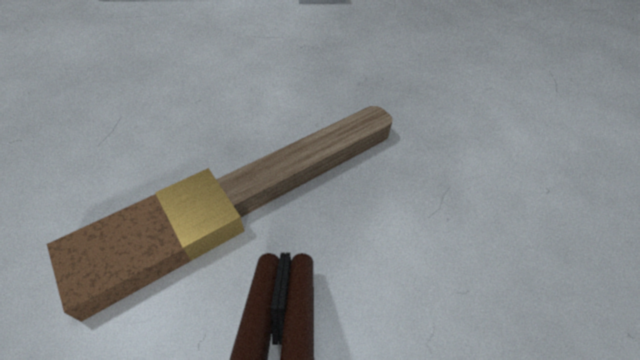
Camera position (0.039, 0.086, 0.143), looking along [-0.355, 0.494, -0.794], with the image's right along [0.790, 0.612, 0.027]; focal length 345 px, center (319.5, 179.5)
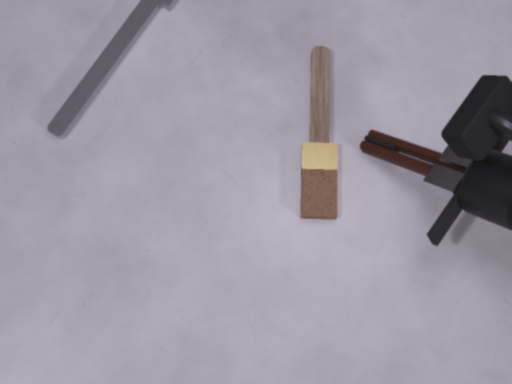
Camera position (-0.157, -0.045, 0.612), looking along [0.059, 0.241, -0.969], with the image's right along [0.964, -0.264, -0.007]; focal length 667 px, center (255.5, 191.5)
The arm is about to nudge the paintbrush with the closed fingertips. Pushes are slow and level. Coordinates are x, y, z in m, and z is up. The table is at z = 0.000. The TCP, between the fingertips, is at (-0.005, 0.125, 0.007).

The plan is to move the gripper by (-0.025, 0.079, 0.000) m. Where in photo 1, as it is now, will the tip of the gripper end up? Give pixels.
(345, 135)

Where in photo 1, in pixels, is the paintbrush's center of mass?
(232, 196)

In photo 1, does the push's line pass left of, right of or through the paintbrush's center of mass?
Right of it

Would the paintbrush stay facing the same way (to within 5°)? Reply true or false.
false

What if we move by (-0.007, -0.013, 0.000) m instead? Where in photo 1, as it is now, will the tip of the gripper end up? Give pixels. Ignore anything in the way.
(250, 281)
